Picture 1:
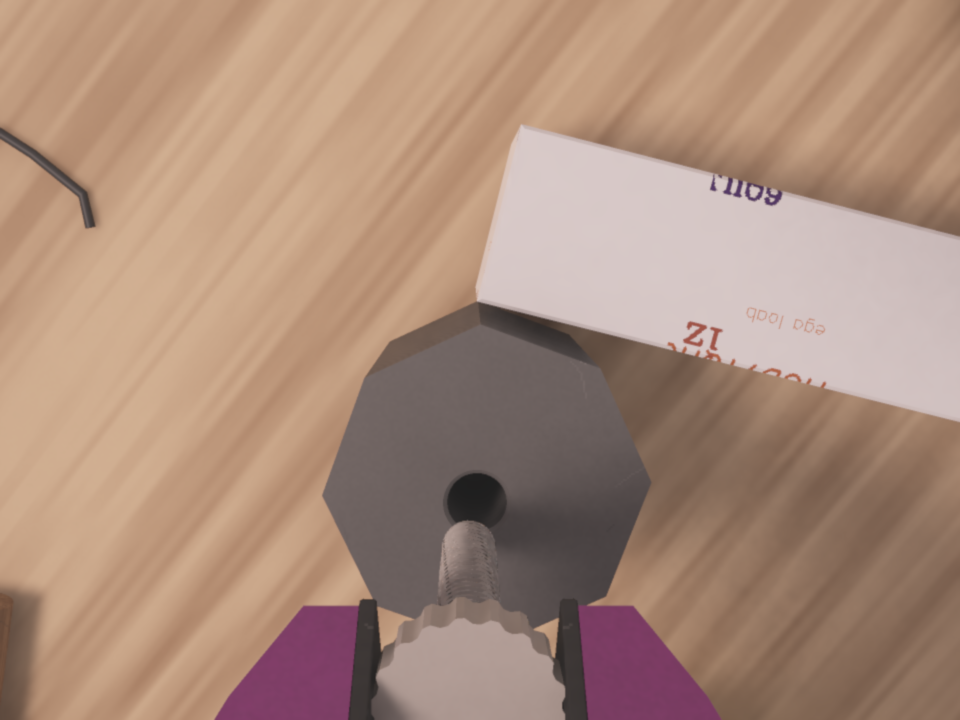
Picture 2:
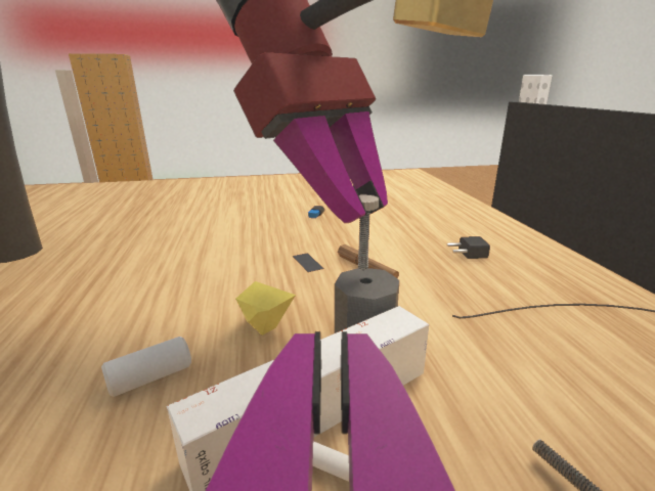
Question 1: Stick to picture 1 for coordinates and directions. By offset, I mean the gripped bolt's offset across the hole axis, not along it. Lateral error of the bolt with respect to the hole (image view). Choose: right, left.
Left
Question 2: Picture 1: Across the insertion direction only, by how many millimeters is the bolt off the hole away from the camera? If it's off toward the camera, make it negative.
+4.1 mm
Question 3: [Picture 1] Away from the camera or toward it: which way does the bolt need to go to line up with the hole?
toward
